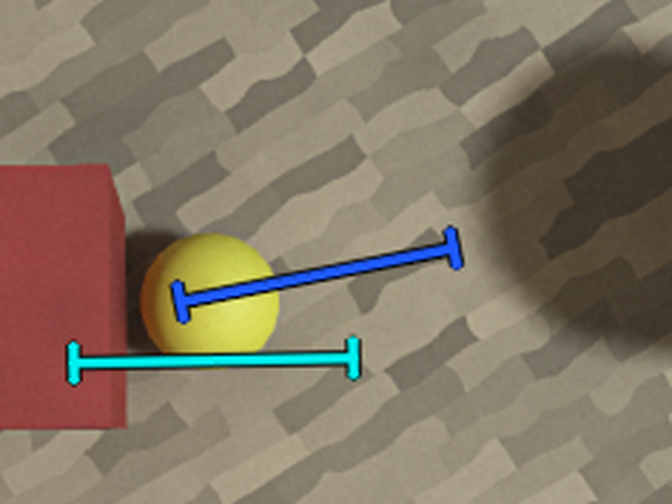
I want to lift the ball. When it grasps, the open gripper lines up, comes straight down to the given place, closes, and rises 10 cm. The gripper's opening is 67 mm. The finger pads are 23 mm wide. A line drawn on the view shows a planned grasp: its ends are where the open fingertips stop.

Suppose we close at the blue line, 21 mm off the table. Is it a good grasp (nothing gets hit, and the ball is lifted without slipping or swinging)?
No
